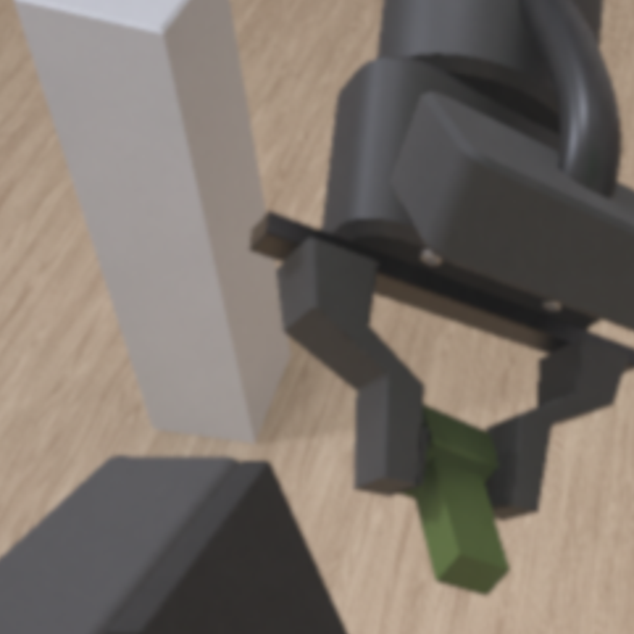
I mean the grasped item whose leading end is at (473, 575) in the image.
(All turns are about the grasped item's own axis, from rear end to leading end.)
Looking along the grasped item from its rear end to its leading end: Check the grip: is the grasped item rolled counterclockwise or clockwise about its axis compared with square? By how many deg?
counterclockwise, 9.2°
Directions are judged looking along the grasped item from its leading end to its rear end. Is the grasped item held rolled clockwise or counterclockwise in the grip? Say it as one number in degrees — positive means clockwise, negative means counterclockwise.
9.2
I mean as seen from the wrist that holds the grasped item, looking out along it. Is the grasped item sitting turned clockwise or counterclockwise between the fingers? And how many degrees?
counterclockwise, 9.2°
